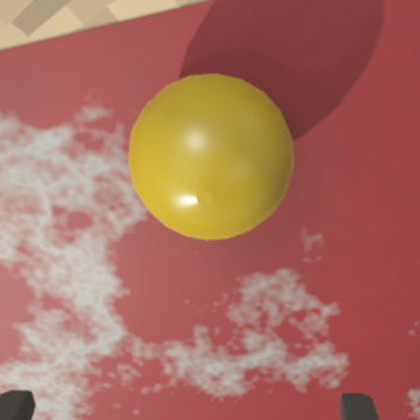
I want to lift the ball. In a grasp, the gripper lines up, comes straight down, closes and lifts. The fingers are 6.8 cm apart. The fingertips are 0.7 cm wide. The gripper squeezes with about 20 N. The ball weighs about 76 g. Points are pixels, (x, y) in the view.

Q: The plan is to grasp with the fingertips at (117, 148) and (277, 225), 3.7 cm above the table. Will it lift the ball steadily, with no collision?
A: Yes
